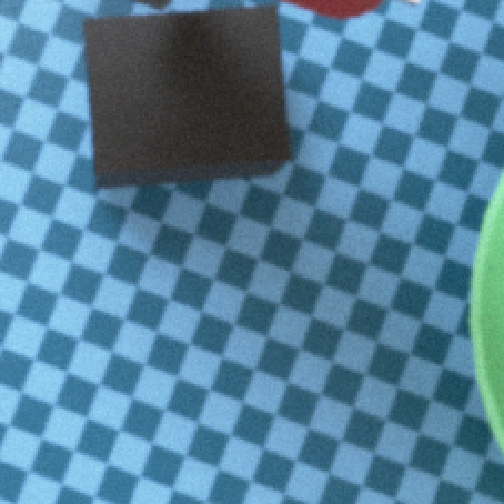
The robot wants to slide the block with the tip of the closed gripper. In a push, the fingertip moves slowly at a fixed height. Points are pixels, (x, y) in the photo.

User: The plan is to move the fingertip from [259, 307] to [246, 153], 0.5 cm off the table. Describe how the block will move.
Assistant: It slides, and turns counterclockwise by about 25° (seen from above).
